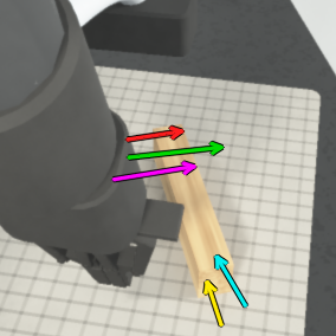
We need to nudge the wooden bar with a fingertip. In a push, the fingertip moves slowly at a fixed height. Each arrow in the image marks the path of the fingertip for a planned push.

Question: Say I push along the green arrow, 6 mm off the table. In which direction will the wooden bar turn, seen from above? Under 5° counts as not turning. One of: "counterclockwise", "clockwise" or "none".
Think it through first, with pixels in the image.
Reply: The push goes from (129, 157) to (221, 147).
In the image, it goes mostly right.
The center of mass is at (189, 204). Projected to the push's height, it's at (189, 212).
The push's line passes above the center of mass.
Pushing right, above the center of mass, turns it clockwise.
Answer: clockwise
